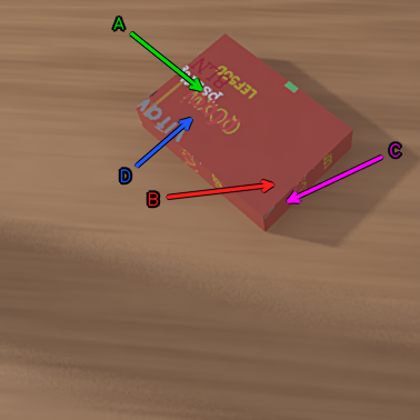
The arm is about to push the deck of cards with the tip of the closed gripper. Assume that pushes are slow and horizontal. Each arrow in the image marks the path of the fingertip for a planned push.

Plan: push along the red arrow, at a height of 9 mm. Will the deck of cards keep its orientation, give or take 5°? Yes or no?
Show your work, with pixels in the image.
The push goes from (168, 197) to (271, 184).
In the image, it goes mostly right.
The center of mass is at (244, 127).
The push's line passes below the center of mass.
Pushing right, below the center of mass, turns it counterclockwise.
Answer: No
